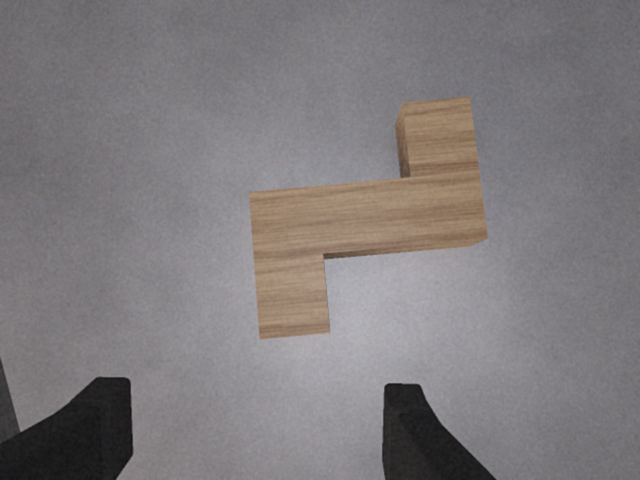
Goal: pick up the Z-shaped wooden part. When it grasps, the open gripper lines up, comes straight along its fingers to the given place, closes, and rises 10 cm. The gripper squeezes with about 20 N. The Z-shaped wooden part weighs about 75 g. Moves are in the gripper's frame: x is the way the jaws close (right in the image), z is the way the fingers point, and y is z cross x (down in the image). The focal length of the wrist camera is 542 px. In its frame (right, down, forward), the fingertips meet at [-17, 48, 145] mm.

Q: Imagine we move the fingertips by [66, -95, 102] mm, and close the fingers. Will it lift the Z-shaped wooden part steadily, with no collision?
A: Yes.
